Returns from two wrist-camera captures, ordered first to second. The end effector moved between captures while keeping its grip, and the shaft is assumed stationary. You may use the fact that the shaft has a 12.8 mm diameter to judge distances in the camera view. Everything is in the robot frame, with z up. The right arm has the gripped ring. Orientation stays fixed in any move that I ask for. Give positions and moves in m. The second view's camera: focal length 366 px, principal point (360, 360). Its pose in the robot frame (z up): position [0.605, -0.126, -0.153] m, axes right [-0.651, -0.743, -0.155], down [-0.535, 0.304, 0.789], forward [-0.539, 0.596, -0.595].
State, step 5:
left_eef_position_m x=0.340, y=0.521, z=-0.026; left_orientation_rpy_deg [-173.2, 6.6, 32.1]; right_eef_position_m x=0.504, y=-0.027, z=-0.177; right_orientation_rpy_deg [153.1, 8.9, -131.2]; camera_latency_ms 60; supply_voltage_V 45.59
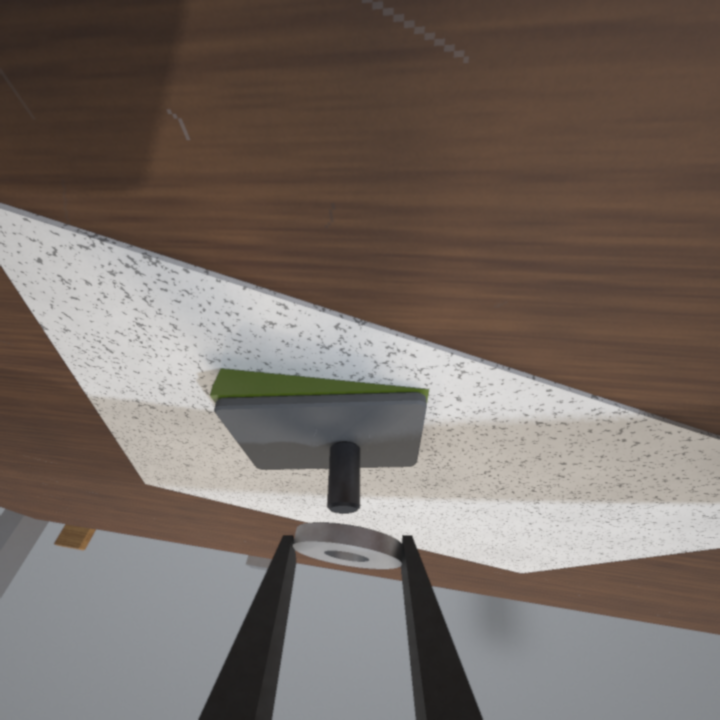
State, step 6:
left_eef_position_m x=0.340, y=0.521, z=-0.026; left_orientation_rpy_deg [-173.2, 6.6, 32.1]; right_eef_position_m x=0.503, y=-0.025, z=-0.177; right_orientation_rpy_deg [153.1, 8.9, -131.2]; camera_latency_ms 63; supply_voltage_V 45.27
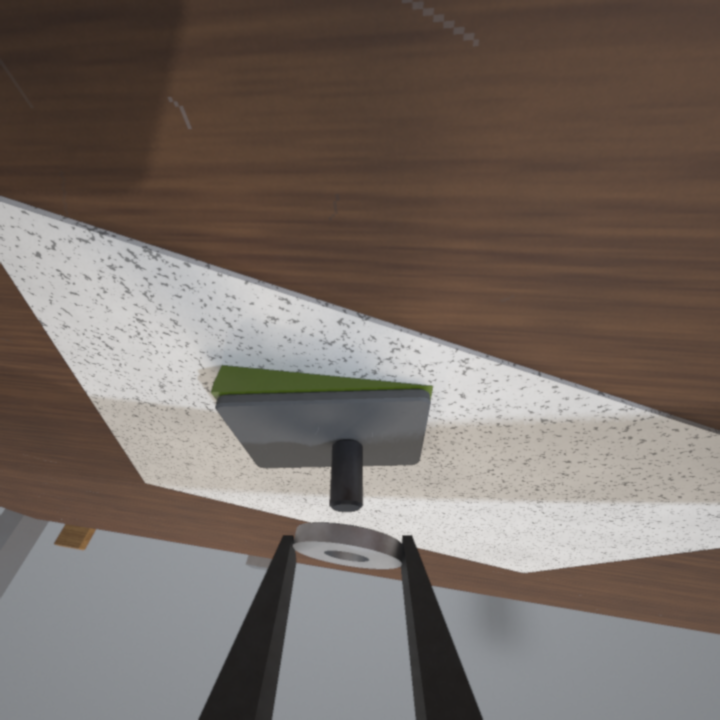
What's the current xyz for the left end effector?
x=0.340, y=0.521, z=-0.026
